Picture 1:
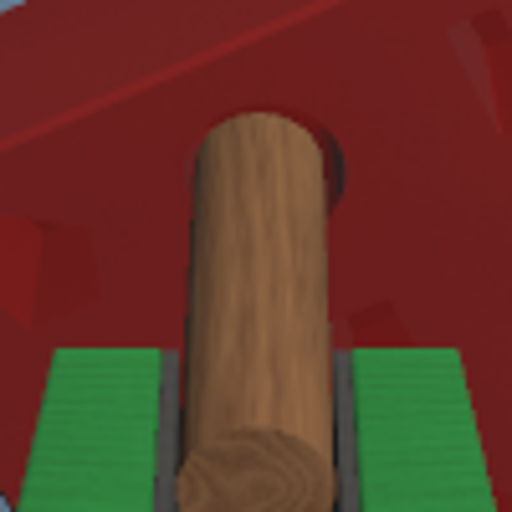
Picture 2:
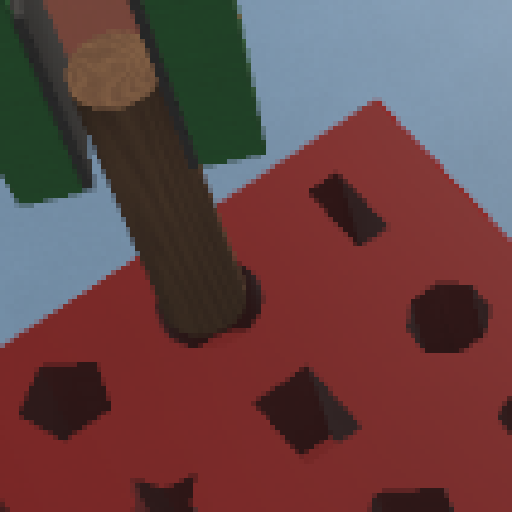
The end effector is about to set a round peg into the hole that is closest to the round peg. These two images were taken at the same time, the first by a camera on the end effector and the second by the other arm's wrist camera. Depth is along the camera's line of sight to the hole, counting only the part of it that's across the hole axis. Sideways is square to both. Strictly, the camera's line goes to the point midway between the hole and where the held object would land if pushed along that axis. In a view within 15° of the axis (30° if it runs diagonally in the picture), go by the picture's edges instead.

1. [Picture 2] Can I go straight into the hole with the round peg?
Yes. It's lined up and straight, so slide it straight in.
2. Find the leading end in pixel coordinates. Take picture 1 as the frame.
(258, 170)
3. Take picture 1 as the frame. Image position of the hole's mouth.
(264, 174)
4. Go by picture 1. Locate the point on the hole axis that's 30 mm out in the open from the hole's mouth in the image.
(266, 393)
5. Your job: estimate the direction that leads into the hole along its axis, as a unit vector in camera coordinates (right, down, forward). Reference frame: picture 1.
[0.00, -0.34, 0.94]
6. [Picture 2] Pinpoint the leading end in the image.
(204, 299)
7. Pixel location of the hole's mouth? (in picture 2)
(209, 302)
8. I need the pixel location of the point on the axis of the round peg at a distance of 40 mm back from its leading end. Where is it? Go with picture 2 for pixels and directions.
(117, 80)
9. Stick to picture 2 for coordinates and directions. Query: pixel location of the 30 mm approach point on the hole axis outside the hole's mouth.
(148, 143)
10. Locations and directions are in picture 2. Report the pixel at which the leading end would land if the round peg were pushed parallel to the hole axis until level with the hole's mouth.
(204, 300)
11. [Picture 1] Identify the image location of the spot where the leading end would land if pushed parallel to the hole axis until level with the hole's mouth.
(258, 169)
